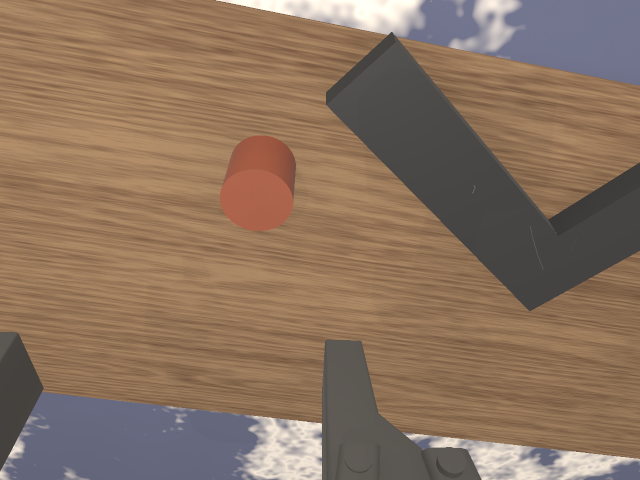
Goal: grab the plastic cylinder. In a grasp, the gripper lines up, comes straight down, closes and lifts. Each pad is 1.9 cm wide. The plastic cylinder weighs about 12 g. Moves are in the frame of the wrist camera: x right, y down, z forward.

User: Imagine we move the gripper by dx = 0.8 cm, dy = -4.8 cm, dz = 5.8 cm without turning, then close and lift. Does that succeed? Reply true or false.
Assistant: false

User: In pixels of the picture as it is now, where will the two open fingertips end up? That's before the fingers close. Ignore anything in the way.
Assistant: (154, 175) and (345, 180)

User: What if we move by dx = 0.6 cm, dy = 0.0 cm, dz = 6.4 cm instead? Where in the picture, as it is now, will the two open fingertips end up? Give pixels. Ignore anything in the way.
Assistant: (155, 317) and (340, 322)

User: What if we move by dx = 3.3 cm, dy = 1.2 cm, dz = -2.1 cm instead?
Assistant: (153, 460) and (511, 467)

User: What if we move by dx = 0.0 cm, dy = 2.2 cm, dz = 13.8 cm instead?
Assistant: (192, 338) and (321, 342)

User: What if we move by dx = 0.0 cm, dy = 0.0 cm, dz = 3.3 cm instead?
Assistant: (98, 333) and (322, 339)

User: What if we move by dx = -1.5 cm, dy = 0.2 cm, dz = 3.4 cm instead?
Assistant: (46, 340) and (269, 345)
